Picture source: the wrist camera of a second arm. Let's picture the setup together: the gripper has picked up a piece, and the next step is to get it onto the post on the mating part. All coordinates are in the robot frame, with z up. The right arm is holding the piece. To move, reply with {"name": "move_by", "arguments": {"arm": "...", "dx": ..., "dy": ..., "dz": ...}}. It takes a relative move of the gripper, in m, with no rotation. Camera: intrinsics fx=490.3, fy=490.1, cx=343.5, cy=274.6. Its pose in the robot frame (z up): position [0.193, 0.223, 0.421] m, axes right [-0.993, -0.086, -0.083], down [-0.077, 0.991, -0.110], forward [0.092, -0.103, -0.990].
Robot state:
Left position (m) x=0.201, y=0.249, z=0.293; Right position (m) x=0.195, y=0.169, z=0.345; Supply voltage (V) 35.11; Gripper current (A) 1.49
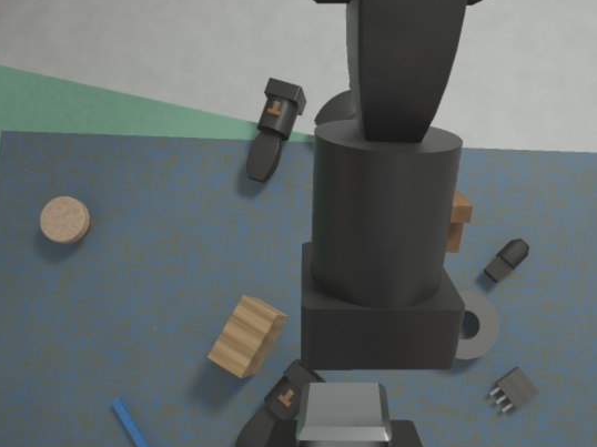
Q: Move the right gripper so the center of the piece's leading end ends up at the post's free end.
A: {"name": "move_by", "arguments": {"arm": "right", "dx": 0.005, "dy": 0.018, "dz": -0.007}}
